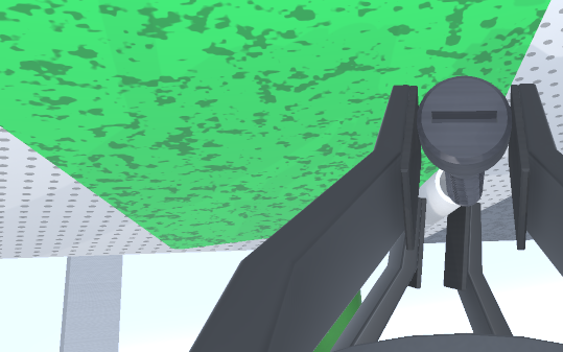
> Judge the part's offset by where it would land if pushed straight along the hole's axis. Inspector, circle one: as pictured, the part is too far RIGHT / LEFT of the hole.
Left
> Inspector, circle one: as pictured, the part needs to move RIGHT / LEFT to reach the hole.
Right
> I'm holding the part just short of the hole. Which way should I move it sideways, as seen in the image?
Right.
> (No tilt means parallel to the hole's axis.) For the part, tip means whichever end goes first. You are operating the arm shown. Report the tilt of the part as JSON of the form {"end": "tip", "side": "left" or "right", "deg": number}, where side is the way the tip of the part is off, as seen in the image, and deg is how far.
{"end": "tip", "side": "right", "deg": 20}
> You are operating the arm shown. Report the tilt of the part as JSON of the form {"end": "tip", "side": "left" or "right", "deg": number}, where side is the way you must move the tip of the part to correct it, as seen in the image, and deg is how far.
{"end": "tip", "side": "left", "deg": 20}
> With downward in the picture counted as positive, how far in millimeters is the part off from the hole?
+8.3 mm
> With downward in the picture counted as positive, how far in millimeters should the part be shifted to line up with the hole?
-8.3 mm
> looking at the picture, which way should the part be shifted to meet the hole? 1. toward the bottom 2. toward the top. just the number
2
